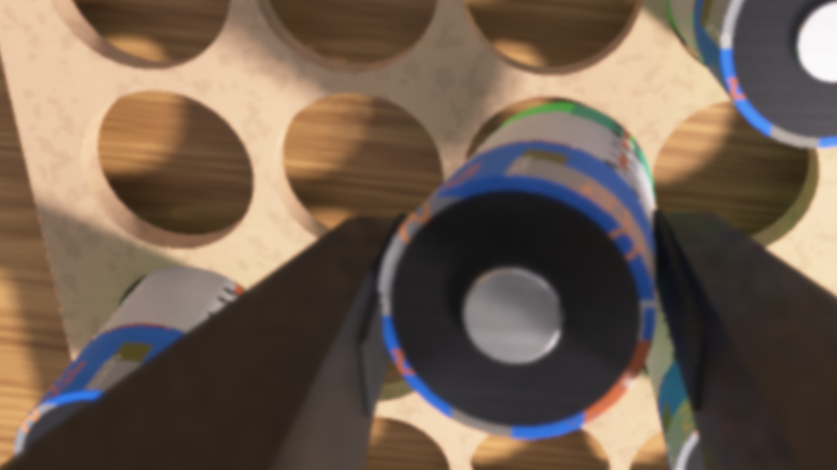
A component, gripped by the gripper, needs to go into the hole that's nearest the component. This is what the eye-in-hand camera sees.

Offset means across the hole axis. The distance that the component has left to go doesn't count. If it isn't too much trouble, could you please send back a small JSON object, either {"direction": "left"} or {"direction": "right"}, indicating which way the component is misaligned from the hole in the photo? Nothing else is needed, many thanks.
{"direction": "right"}

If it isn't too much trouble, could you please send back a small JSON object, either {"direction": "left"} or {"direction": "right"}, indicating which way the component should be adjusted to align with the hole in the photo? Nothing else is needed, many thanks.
{"direction": "left"}

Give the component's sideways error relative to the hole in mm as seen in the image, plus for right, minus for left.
+2.7 mm

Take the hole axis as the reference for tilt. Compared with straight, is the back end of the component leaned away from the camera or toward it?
Toward the camera

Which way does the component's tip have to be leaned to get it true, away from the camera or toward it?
Toward

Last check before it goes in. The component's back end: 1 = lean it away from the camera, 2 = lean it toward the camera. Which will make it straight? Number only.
1

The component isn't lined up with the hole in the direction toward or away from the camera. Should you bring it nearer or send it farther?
Farther

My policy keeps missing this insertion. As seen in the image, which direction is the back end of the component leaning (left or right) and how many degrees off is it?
Left, 7 degrees
